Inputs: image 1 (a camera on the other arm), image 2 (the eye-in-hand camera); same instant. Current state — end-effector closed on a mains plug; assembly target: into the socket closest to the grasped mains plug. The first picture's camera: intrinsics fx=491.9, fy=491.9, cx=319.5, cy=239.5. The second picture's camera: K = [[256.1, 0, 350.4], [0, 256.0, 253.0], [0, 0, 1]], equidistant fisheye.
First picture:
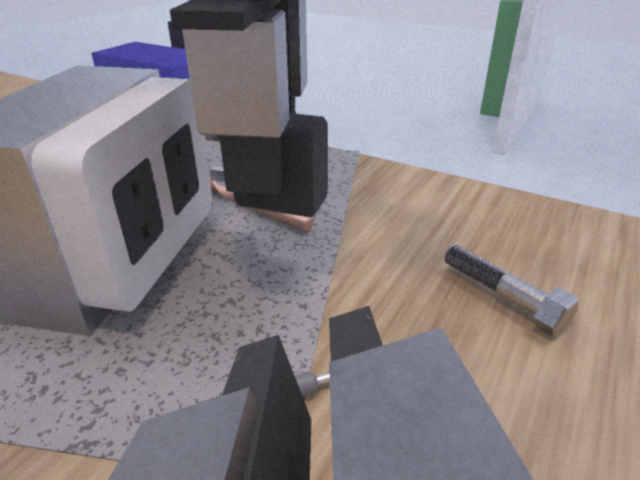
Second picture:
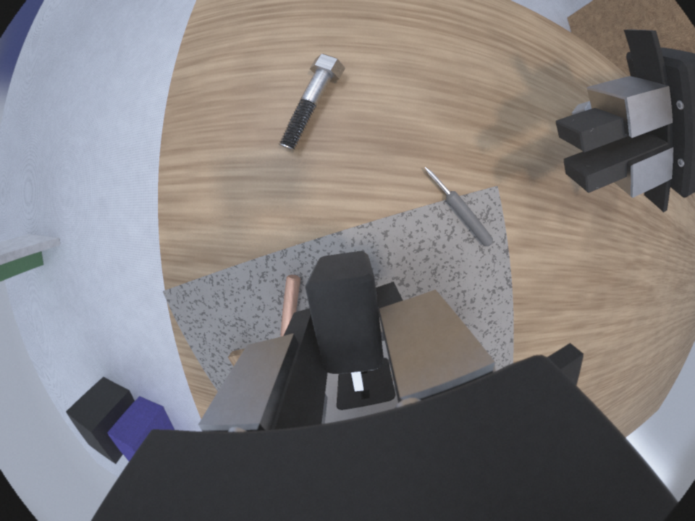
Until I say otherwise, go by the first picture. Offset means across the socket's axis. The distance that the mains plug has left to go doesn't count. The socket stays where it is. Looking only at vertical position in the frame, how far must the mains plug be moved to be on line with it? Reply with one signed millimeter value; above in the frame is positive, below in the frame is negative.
-9.3 mm
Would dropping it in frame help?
Yes
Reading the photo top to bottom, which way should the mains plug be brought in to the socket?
Toward the bottom
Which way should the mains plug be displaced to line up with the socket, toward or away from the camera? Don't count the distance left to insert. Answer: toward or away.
away
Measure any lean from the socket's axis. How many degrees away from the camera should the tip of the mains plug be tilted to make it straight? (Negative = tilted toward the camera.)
-6°
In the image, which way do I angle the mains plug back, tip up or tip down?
Tip down
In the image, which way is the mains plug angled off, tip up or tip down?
Tip up
